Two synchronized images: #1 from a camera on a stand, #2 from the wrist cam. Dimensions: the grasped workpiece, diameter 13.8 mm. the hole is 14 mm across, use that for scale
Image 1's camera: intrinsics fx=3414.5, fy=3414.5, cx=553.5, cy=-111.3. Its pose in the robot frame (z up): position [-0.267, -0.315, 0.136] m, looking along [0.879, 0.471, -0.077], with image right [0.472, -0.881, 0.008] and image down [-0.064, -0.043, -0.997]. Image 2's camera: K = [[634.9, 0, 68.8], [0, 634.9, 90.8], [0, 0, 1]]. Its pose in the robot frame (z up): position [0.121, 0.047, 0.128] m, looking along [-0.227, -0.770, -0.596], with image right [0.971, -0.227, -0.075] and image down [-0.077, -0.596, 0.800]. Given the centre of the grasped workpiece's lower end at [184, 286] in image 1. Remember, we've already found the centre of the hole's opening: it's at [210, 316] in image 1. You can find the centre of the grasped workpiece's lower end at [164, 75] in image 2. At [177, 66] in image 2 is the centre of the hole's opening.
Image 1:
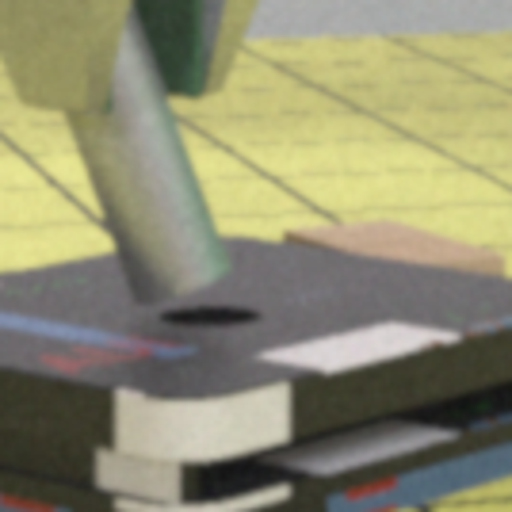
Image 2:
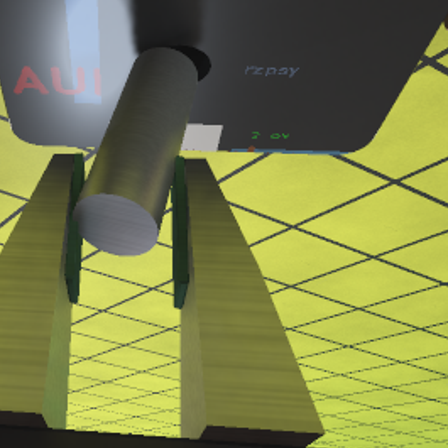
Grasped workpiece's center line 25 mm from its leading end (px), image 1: [118, 113]
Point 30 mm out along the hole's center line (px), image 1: [210, 96]
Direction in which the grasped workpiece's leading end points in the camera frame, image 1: [0.34, 0.94, 0.07]
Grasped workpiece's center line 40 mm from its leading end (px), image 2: [117, 216]
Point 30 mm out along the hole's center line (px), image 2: [181, 193]
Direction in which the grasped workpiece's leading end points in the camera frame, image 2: [0.30, -0.58, 0.76]
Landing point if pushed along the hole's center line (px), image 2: [164, 59]
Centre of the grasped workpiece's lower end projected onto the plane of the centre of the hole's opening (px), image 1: [184, 317]
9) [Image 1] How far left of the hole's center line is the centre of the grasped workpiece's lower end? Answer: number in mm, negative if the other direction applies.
+3.6
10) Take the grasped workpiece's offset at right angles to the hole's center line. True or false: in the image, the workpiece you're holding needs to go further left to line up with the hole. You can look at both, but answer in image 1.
False
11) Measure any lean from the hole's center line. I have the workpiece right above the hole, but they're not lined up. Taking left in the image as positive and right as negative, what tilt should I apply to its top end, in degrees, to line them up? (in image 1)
-20°
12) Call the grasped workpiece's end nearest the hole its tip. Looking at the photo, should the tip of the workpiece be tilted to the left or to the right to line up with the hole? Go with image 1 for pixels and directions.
To the left.
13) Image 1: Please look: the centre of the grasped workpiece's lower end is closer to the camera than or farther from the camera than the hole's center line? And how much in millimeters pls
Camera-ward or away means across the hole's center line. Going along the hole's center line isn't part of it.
Closer, 0.6 mm
